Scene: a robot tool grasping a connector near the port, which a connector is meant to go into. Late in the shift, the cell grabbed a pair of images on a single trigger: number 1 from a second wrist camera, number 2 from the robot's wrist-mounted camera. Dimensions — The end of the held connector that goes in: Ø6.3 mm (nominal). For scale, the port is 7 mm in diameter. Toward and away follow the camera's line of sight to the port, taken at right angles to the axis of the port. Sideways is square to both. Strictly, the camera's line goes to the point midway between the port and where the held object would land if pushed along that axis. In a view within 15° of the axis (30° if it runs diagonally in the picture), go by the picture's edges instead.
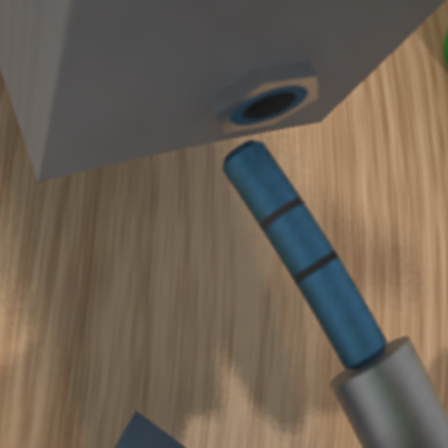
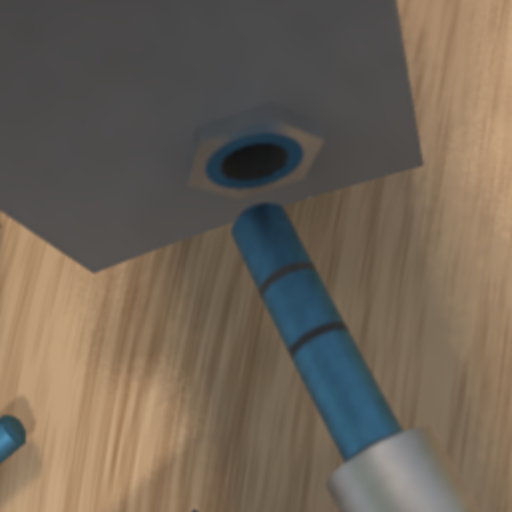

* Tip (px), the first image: (238,150)
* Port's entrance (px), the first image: (269,105)
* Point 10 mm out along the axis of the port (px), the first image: (301,184)
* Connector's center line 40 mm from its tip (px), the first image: (405,431)
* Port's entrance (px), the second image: (254,162)
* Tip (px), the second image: (255,216)
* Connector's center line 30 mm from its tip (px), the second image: (380,457)
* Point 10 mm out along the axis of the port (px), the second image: (271,248)
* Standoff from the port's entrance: 2.3 mm
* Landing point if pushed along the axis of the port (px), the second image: (251,198)
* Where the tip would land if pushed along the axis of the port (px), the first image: (231,133)

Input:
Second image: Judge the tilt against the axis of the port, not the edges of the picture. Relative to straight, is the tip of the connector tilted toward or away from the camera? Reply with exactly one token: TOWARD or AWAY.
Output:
AWAY

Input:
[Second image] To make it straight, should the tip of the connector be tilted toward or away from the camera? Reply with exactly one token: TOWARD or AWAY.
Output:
TOWARD

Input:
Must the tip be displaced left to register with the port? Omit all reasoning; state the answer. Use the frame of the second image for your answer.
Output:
No

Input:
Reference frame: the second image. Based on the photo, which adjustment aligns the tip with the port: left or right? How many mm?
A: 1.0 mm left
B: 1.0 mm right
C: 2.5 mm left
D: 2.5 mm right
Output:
B

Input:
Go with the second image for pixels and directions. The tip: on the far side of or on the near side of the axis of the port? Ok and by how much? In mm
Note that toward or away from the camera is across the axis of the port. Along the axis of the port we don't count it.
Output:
Far side, 7.3 mm

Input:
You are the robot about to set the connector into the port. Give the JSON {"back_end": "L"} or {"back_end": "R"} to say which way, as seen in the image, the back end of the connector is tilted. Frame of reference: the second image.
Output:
{"back_end": "R"}

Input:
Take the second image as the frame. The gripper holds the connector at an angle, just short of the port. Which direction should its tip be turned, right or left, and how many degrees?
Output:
Right, 12.7 degrees
